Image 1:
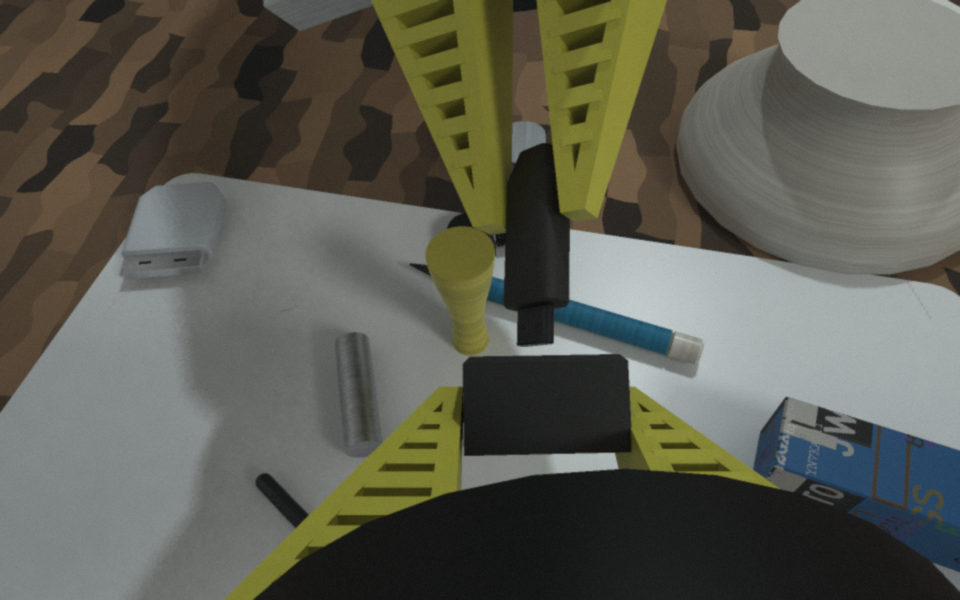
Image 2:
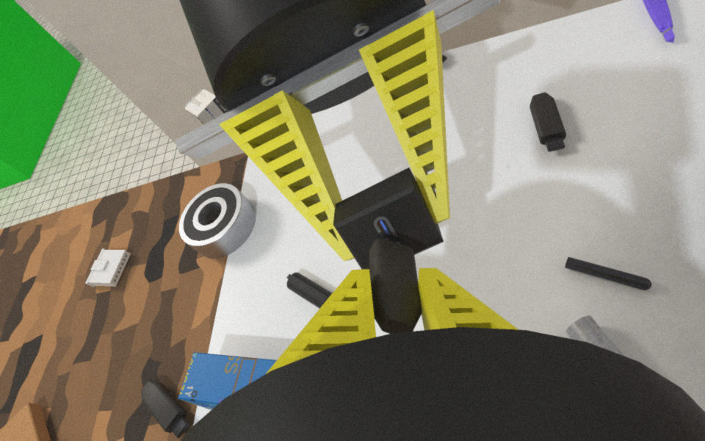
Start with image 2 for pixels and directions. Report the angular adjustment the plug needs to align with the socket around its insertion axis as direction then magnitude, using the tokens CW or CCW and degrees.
CW 40

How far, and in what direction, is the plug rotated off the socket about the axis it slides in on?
40 degrees counterclockwise

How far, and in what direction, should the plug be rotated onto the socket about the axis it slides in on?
40 degrees clockwise

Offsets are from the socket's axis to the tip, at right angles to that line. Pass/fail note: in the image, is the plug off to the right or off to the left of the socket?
Off to the right

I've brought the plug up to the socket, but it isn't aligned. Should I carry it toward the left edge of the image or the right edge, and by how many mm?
The left edge, 1.3 mm

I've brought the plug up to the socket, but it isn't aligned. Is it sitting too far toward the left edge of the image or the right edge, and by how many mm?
The right edge, 1.3 mm

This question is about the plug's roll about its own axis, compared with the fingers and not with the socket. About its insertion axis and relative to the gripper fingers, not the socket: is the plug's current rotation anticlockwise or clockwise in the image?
clockwise

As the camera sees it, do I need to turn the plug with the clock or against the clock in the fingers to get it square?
against

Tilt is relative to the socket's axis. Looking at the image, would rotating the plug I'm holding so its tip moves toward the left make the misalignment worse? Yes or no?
No

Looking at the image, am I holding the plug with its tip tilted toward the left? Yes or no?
No

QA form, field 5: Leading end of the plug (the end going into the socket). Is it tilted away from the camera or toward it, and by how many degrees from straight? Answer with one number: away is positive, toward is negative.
-5°

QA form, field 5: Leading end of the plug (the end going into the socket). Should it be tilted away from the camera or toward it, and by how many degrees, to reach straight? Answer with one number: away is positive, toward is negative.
5°

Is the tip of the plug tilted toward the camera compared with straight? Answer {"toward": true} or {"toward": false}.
{"toward": true}

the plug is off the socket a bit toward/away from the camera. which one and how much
away, 1.3 mm

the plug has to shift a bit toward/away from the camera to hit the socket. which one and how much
toward, 1.3 mm
